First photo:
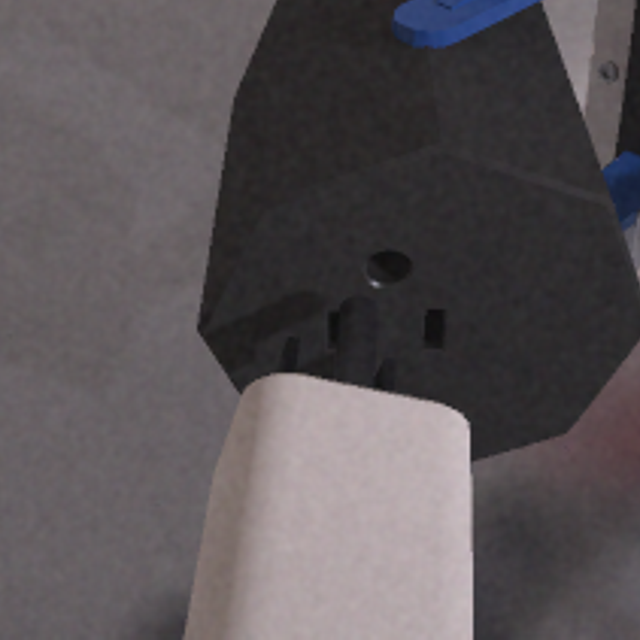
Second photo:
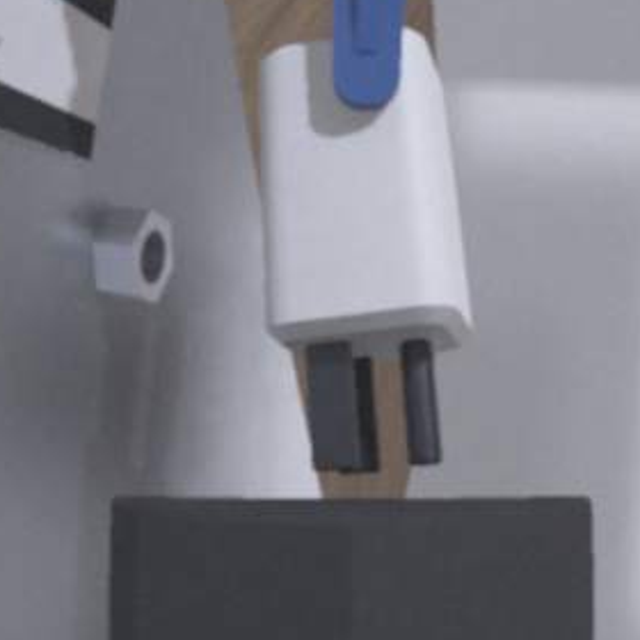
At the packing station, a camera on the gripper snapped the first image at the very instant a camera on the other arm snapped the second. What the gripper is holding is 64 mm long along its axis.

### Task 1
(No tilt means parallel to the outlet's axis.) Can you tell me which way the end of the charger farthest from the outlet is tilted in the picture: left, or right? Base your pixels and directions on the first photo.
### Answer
Left
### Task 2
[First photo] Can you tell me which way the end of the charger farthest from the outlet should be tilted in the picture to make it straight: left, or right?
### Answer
Right
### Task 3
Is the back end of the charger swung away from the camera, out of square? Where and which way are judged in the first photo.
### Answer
Yes
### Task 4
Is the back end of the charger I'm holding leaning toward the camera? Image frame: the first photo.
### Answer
No.
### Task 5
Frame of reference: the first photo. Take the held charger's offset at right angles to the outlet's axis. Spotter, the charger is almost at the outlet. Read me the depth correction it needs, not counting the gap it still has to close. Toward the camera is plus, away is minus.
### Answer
+1.3 mm
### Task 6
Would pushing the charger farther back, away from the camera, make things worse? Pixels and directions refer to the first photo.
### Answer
Yes
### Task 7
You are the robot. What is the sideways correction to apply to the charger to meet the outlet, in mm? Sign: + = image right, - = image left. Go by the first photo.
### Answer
+5.2 mm
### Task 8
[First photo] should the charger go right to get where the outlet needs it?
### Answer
yes
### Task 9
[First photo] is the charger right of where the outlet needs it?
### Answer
no
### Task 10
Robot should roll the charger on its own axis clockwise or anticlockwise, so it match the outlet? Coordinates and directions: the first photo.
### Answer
anticlockwise
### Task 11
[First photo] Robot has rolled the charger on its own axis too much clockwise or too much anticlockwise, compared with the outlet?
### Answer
clockwise
